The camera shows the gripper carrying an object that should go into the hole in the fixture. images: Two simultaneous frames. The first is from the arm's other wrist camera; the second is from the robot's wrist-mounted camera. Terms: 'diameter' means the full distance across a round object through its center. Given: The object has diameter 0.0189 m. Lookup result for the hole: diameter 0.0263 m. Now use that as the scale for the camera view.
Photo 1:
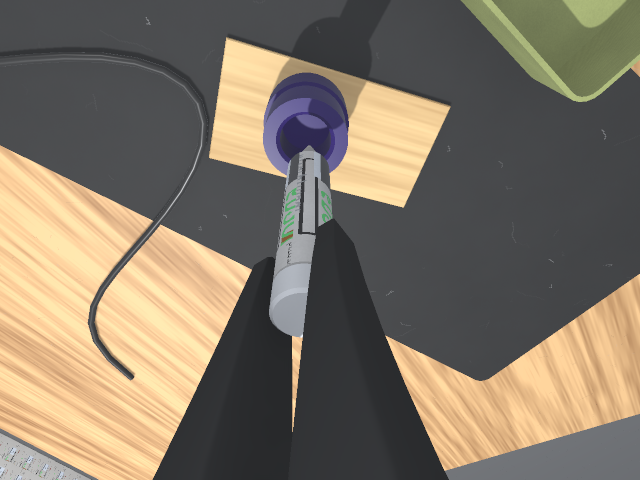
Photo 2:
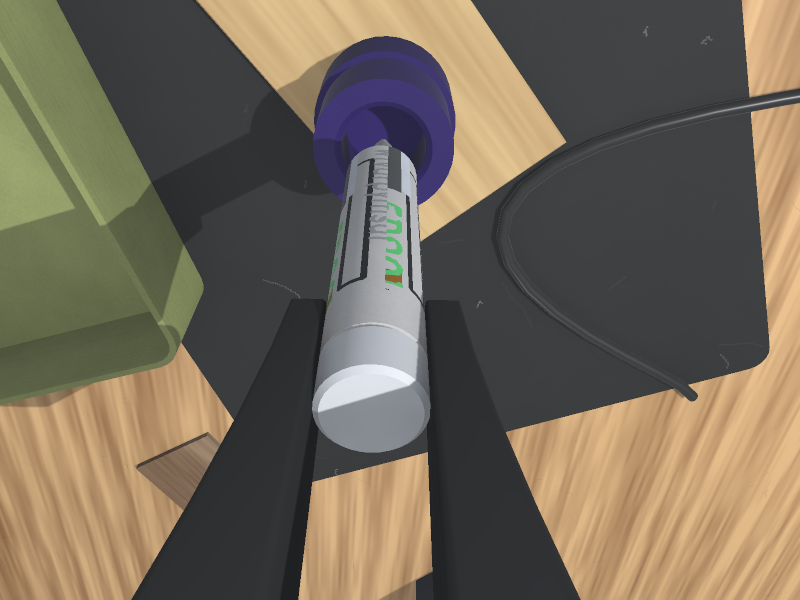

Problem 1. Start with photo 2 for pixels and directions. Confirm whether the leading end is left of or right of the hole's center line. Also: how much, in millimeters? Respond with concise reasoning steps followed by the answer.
Leading end at (383, 141), hole at (383, 150)
Gap along the axis ≈ 1.3 mm
Pushed straight in, it lands at (383, 140)
Its miss has a component of 0.9 px left
Scale that way ≈ 3.27 px/mm
Offset = 0.9 / 3.27 = 0.3 mm
Final answer: left, 0.3 mm
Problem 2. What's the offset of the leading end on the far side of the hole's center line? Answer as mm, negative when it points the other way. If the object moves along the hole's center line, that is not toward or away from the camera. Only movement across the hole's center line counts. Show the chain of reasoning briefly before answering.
Photo 2: leading end at (383, 141), hole at (383, 150)
Photo 1: leading end at (309, 147), hole at (305, 141)
Let g be the gap along the axis, d the offset away from photo 2's camera, and s the offset to the right in photo 2
s ≈ -0.3 mm
In photo 2 it looks -2.4 mm out along the axis: 0.36 g + 0.93 d = -2.4
In photo 1 it looks 2.7 mm out along the axis: 0.36 g - 0.76 d + 0.55 s = 2.7
Solving: g = 1.4 mm, d = -3.1 mm
Final answer: -3.1
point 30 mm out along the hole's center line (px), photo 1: (304, 166)
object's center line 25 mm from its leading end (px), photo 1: (308, 167)
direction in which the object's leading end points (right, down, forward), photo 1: [-0.01, -0.57, 0.82]
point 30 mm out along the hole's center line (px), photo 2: (381, 191)
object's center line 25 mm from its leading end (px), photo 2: (381, 175)
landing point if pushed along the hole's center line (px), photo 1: (309, 146)
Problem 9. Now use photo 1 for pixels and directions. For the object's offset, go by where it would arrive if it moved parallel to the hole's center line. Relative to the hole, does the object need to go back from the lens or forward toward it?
Forward toward the lens, 2.4 mm.
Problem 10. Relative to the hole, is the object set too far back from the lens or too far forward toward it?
Too far back from the lens, 2.4 mm.
